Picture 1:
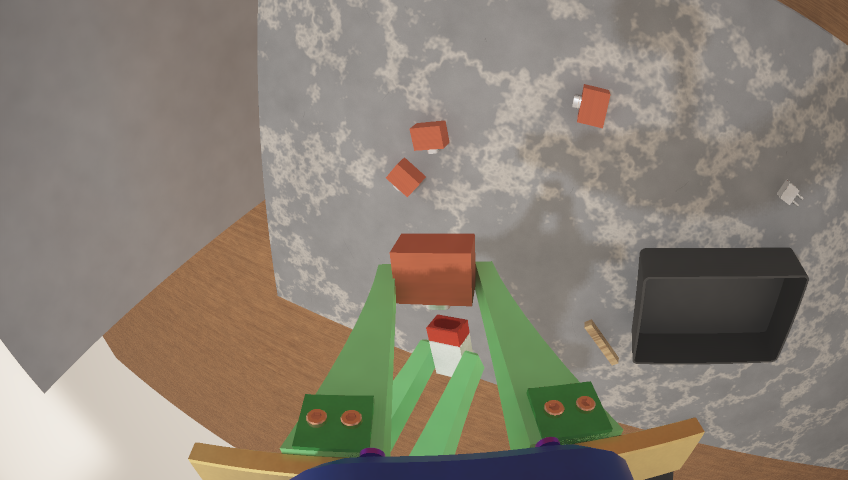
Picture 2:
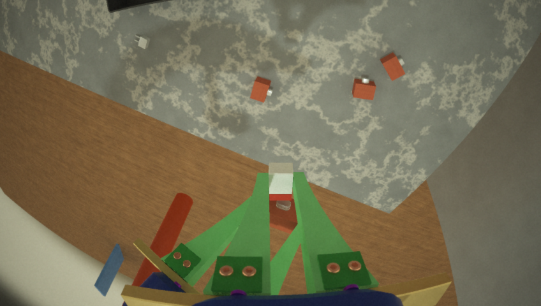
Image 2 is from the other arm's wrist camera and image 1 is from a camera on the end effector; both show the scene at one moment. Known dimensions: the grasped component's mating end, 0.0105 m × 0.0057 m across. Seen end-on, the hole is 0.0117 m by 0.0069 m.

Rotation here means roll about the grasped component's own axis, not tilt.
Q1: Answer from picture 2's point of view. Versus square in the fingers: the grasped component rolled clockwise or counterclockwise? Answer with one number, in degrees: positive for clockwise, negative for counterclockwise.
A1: -13
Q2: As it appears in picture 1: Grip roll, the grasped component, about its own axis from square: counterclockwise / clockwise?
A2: Clockwise
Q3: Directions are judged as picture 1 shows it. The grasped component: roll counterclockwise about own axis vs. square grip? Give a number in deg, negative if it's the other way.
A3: -13
